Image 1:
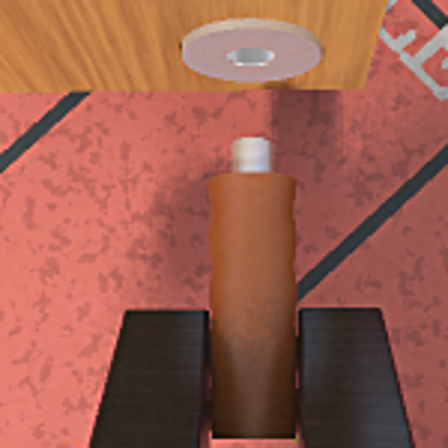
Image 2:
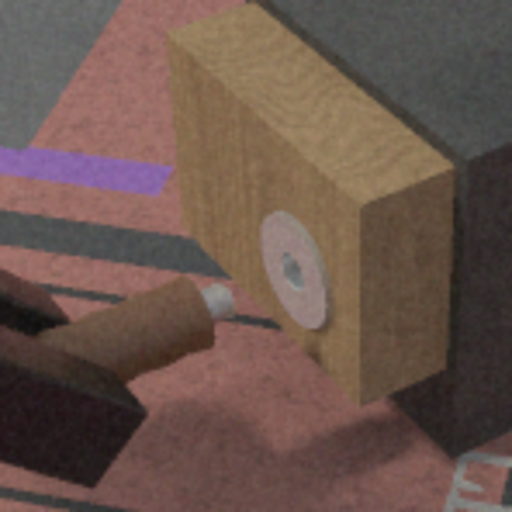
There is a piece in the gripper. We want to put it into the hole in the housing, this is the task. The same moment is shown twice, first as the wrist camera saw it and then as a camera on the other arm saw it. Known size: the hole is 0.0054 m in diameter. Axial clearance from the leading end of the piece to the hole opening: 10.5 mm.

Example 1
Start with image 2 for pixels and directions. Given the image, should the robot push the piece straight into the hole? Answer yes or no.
Yes. It's lined up and straight, so slide it straight in.
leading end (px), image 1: (252, 143)
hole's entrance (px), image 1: (251, 57)
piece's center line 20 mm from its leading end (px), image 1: (253, 311)
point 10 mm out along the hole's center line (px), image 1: (252, 139)
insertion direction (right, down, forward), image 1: [-0.01, -1.00, 0.07]
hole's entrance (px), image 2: (292, 272)
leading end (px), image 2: (225, 299)
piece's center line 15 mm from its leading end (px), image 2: (127, 340)
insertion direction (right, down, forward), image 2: [0.85, -0.39, 0.36]
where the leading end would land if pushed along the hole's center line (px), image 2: (292, 271)
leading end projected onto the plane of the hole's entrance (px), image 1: (251, 56)

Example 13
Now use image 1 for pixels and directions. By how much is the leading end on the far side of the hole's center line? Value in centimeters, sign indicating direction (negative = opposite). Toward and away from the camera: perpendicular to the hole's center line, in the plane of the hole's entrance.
-0.02
